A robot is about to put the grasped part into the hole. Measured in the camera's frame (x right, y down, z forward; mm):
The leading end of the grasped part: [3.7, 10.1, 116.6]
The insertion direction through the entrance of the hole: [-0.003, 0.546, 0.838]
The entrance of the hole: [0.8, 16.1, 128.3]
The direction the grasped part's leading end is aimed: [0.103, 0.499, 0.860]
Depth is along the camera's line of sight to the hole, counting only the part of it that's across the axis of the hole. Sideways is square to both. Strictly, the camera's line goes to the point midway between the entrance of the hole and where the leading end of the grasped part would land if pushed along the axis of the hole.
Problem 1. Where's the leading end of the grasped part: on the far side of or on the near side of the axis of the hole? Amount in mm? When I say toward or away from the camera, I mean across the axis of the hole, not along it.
near side, 1 mm
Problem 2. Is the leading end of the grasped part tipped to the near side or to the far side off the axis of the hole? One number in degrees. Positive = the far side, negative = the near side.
3
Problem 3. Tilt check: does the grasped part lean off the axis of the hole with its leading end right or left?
right
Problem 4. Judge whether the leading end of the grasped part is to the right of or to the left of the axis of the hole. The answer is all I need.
right
